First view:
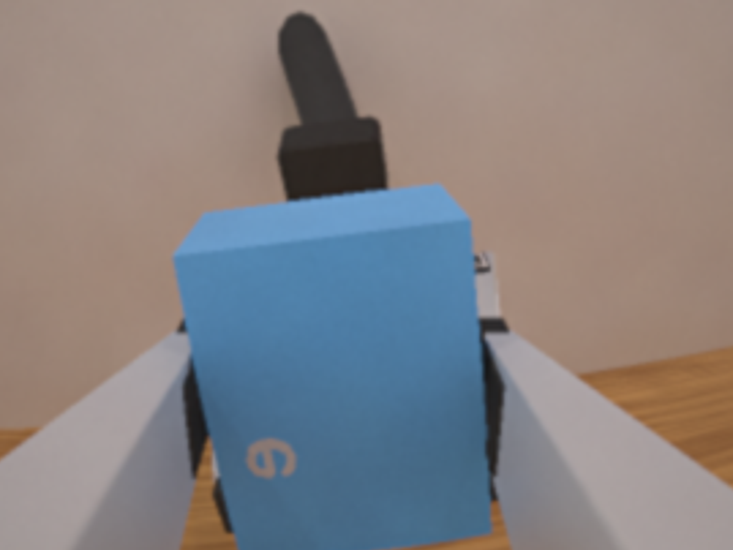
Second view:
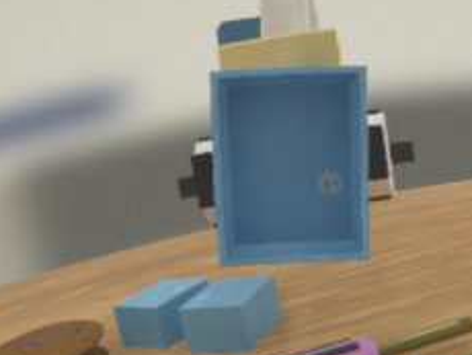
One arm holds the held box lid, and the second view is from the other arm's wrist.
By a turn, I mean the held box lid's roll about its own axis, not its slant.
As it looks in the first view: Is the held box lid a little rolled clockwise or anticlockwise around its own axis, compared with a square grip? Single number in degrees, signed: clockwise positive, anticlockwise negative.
-7
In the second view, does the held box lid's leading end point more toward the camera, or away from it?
Toward
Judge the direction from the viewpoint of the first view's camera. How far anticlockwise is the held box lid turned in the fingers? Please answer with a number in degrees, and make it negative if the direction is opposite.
7
